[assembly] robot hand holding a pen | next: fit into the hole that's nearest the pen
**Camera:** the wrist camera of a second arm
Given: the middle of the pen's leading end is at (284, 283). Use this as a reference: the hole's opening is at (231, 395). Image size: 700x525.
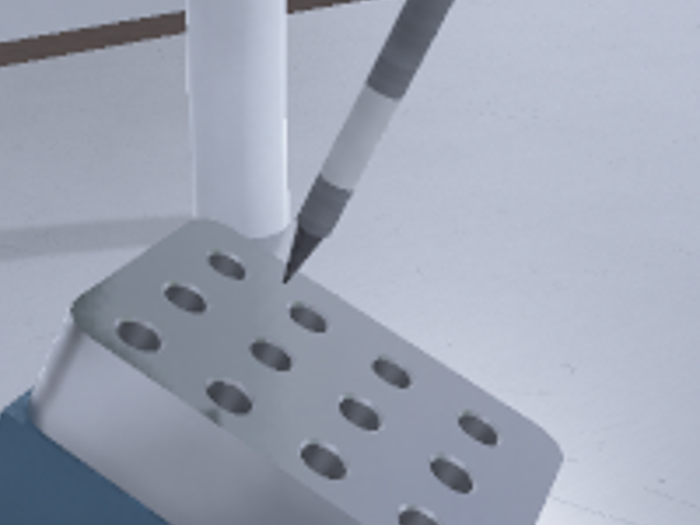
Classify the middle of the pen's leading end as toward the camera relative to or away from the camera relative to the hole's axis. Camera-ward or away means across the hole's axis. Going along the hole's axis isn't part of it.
Away
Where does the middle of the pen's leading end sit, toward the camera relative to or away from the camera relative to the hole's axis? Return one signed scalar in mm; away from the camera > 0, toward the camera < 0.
+4.4
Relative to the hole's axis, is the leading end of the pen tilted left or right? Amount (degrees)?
Right, 1 degree
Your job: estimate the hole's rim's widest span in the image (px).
49 px
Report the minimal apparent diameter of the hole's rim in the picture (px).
27 px
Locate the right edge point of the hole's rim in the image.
(252, 407)
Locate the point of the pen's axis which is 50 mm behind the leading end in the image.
(389, 78)
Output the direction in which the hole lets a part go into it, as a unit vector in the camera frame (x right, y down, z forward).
[-0.37, 0.77, 0.51]
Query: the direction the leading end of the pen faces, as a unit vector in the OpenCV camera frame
[-0.35, 0.78, 0.52]
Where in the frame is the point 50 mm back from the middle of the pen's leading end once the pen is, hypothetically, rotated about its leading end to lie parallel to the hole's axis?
(395, 80)
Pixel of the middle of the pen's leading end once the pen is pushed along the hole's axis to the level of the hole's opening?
(229, 382)
